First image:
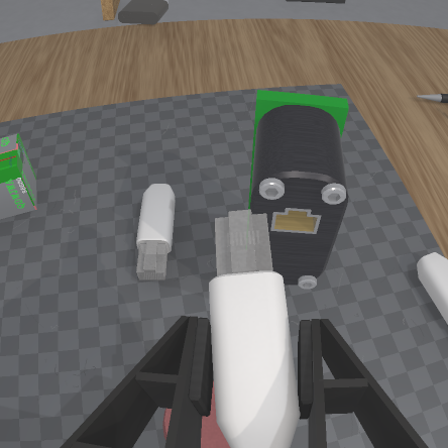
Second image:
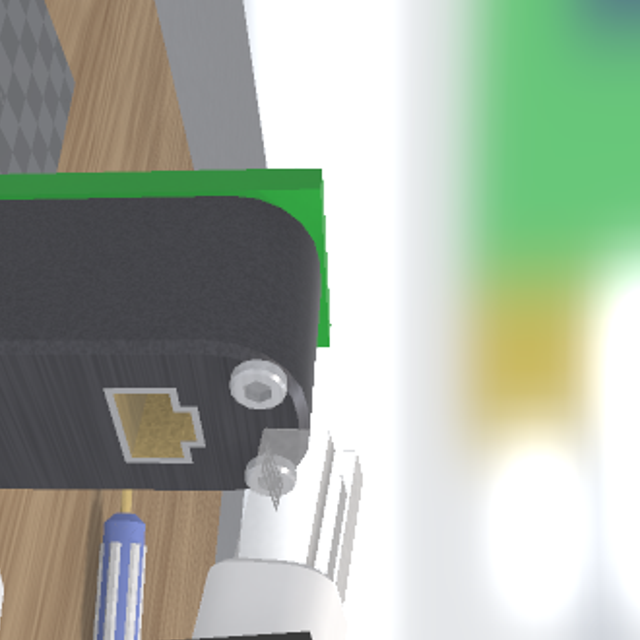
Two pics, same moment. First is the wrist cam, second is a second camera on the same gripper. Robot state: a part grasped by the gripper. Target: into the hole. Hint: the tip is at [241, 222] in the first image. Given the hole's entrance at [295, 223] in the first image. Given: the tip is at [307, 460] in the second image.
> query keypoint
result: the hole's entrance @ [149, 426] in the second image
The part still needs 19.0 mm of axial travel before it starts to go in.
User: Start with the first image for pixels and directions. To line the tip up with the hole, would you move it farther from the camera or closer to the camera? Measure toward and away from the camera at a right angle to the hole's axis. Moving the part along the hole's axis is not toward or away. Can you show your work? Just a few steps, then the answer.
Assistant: The first image: tip at [241, 222], hole at [295, 223]
The second image: tip at [307, 460], hole at [149, 426]
Let g be the gap along the axis, d the offset away from the first image's camera, and s the offset to the right in the first image
s ≈ -14.0 mm
In the first image it looks -0.2 mm out along the axis: 0.78 g + 0.62 d + 0.04 s = -0.2
In the second image it looks 16.2 mm across the axis (right is positive): -0.92 d + 0.39 s = 16.2
Solving: g = 19.2 mm, d = -23.5 mm
Answer: Farther
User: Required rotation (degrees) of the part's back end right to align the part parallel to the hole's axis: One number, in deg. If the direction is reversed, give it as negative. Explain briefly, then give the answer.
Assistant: Tip at [241, 222]
30 mm back along its center line: [252, 351]
If it were straight, that would be at [231, 346]
The difference has a component of 20.2 px right
At about 5.15 px/mm, that's 20.2 / 5.15 = 3.9 mm
Its back end leans asin(3.9 / 30) = 7° that way, so its tip points left
Answer: -7
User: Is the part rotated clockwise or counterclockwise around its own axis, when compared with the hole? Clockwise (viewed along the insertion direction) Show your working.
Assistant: Across its tip, its midline runs from [216, 225] to [266, 220]
Matched to the hole, that would run from [216, 223] to [266, 221]
So it's rolled about 6° counterclockwise
Answer: Counterclockwise
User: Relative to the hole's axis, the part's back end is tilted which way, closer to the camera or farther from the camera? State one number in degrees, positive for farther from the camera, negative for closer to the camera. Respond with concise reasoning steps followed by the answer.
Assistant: If it were straight, the part would be seen about 52° from end-on
It's seen about 59° from end-on
Its back end leans 59 - 52 = 7° farther from the camera, so its tip points closer to the camera
Answer: 7
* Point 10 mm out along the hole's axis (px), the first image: [295, 250]
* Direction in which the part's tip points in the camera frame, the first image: [-0.10, -0.83, 0.55]
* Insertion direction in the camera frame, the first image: [0.02, -0.76, 0.65]
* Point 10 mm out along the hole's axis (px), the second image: [135, 487]
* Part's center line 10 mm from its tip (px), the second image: [290, 547]
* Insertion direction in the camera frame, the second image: [0.06, -0.73, 0.68]
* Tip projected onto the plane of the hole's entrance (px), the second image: [317, 335]
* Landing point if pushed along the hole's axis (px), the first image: [247, 165]
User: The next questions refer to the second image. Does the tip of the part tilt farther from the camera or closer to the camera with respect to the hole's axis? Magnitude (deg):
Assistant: 9 degrees closer
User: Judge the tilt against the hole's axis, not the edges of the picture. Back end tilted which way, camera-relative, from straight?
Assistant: Away from the camera.
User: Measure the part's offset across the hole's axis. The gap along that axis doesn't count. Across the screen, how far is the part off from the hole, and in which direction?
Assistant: 18.2 mm to the right
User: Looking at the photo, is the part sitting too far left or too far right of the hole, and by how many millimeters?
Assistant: Too far right, 18.2 mm
